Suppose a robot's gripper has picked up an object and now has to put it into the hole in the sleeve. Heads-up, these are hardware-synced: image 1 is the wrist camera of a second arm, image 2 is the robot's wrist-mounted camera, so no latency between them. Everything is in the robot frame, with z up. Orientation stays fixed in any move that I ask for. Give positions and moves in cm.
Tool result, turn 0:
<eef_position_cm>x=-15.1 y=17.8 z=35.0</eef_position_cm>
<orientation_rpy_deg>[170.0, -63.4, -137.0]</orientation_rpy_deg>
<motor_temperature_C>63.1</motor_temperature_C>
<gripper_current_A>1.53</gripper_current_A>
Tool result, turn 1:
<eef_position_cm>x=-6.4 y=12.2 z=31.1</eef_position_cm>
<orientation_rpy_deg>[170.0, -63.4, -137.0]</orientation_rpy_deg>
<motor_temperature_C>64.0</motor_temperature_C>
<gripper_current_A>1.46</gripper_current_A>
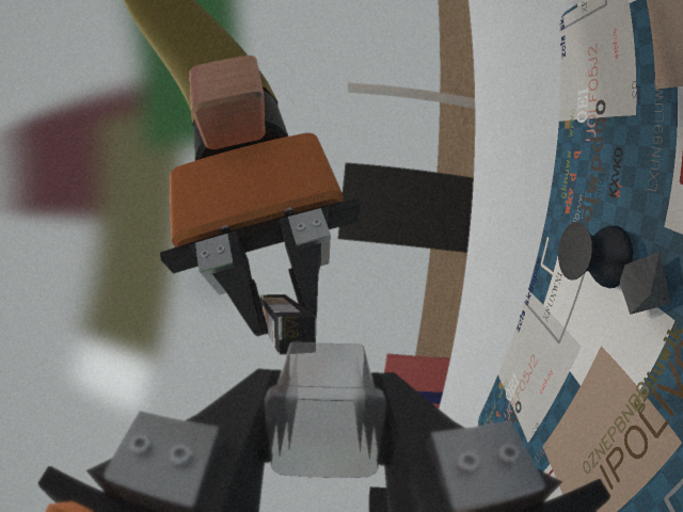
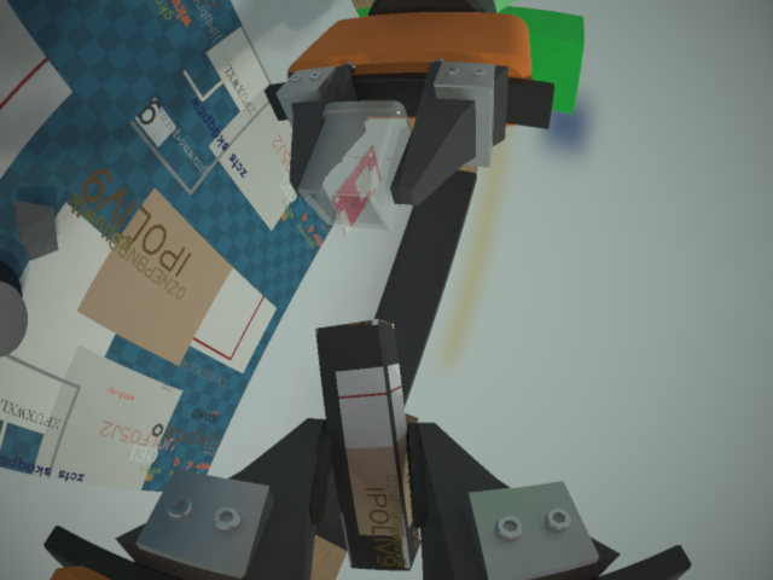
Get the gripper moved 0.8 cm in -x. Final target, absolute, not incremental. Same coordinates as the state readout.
x=-7.2 y=12.2 z=31.1
